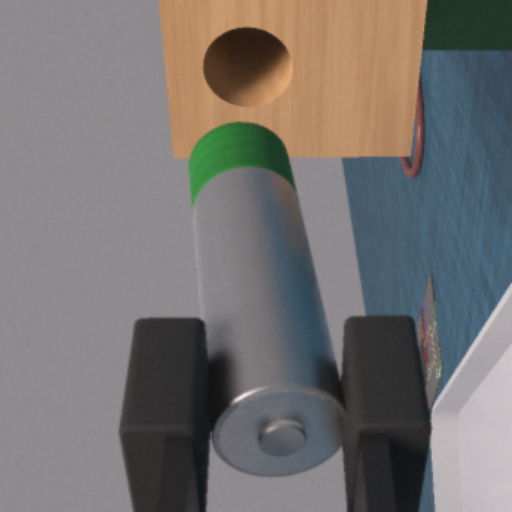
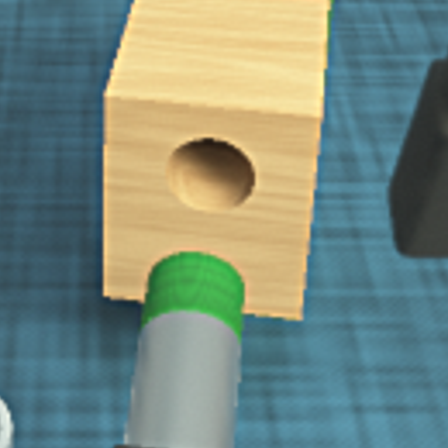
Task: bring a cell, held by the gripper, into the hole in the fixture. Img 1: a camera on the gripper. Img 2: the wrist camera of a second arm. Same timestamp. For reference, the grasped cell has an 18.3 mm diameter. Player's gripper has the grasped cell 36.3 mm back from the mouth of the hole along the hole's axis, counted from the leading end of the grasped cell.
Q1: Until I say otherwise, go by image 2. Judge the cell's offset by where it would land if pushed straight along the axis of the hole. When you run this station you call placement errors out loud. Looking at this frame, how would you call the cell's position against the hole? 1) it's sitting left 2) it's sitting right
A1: 2

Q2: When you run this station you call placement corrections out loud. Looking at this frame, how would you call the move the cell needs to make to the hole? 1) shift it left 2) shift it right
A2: 1

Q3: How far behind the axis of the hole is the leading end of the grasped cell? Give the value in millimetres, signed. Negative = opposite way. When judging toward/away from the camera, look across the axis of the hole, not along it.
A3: -1.1

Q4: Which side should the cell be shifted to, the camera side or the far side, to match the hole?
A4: The far side, 1.1 mm.

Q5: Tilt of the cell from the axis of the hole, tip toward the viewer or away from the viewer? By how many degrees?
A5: Toward, 6 deg
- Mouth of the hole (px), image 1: (247, 68)
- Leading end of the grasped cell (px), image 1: (239, 164)
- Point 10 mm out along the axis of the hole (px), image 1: (247, 93)
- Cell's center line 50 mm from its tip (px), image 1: (269, 355)
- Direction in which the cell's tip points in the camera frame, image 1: [-0.13, -0.64, 0.75]
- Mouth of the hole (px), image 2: (210, 175)
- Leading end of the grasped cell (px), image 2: (195, 285)
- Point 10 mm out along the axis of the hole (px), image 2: (205, 204)
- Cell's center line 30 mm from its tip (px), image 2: (182, 414)
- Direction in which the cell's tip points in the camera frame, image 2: [0.13, -0.58, 0.80]
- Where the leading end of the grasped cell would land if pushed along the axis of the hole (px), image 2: (215, 172)
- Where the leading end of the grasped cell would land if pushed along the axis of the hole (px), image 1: (242, 64)
